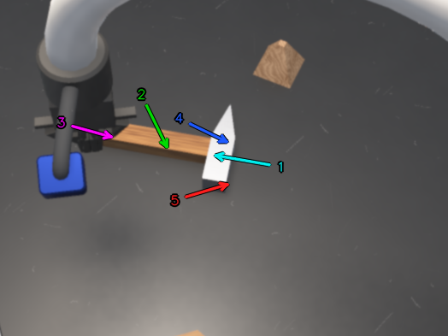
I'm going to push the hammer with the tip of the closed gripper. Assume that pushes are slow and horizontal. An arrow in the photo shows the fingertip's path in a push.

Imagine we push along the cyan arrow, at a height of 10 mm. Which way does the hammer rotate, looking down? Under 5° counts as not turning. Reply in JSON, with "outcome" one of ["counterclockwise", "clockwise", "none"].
{"outcome": "none"}
